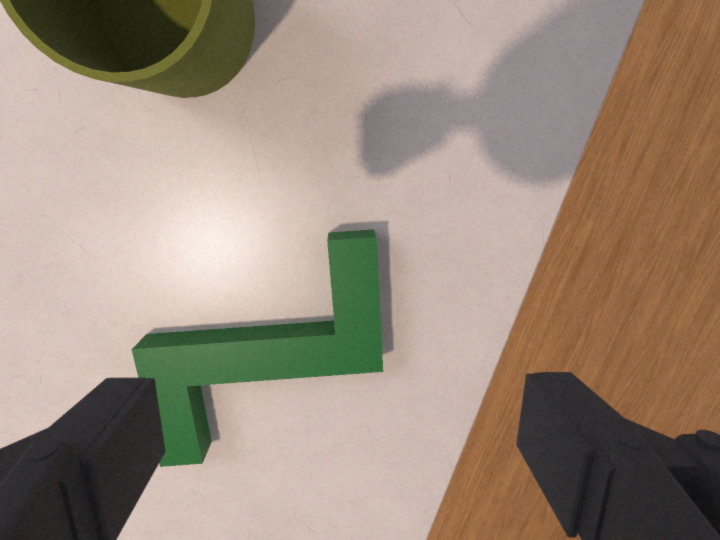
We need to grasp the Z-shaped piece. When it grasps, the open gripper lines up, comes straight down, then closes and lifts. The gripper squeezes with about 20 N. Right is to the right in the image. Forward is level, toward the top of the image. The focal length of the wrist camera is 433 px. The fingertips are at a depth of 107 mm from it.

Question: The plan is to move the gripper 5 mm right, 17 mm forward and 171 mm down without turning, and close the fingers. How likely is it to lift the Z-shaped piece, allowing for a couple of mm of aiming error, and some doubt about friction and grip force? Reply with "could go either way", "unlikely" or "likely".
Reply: could go either way

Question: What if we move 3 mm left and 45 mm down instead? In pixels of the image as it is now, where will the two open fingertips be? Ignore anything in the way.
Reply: (204, 334) and (461, 331)

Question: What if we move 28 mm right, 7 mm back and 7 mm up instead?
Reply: (273, 454) and (640, 447)

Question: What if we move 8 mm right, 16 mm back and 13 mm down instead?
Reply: (216, 435) and (525, 430)
